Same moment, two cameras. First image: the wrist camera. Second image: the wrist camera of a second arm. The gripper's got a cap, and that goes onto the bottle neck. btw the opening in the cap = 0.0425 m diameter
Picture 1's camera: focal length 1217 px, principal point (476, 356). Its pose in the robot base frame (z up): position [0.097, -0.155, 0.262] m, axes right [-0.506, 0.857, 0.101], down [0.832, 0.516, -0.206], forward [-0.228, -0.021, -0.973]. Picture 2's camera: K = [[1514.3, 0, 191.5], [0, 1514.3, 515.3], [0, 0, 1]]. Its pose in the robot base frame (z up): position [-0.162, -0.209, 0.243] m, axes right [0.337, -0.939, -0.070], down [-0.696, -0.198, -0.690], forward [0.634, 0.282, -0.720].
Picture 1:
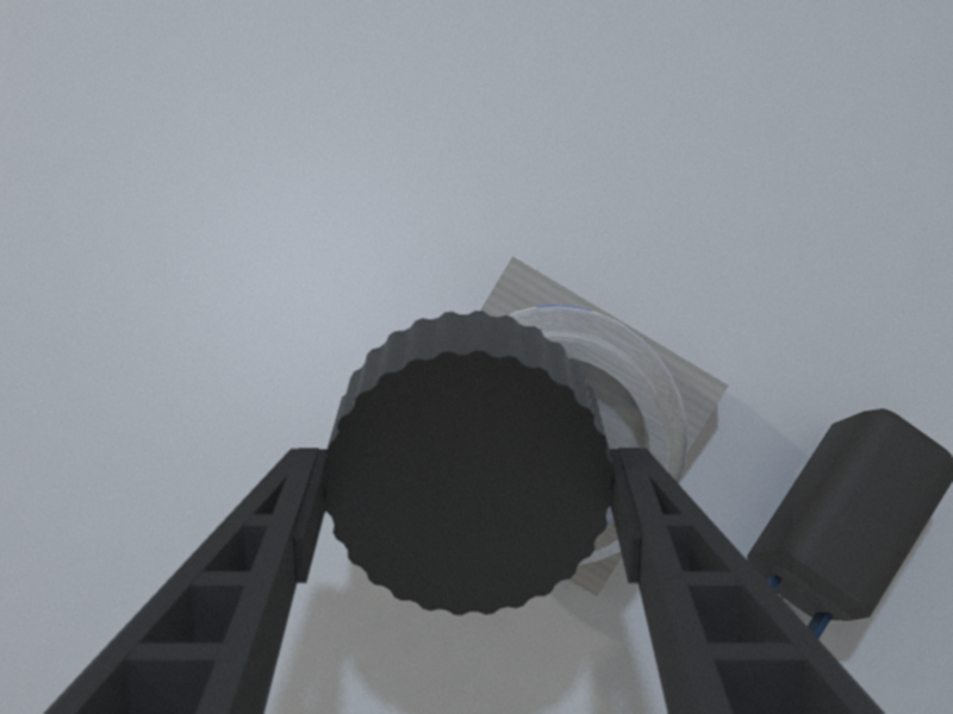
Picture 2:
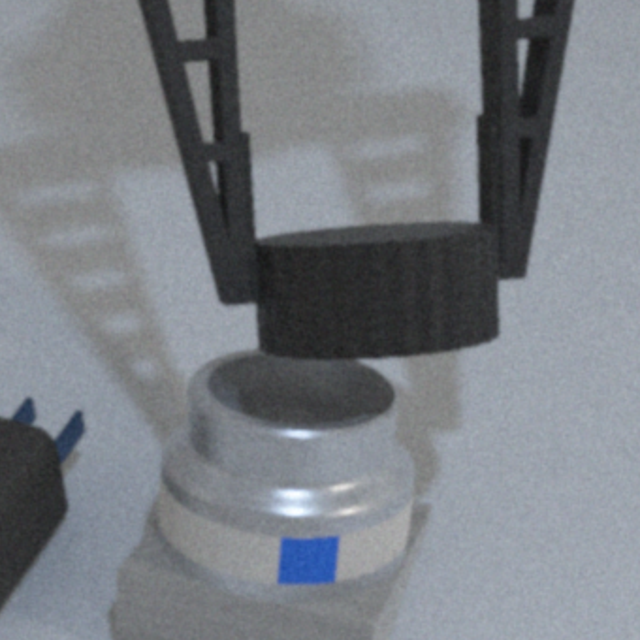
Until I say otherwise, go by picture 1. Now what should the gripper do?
Tilt the cap's rear end 3 deg left and 16 deg toward the top of the picture, pivoting on its leading end. Shift the cap 15.1 mm right and 3.7 mm toward the bottom of the picture. Then push it straight on.
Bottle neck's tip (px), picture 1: (555, 450)
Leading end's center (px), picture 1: (469, 437)
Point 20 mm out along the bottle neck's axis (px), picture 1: (555, 467)
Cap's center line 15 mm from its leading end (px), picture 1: (468, 473)
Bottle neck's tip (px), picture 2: (293, 386)
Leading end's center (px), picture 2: (377, 340)
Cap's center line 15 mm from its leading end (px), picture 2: (374, 262)
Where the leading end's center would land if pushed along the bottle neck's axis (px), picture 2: (372, 391)
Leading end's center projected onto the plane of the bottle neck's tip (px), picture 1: (473, 429)
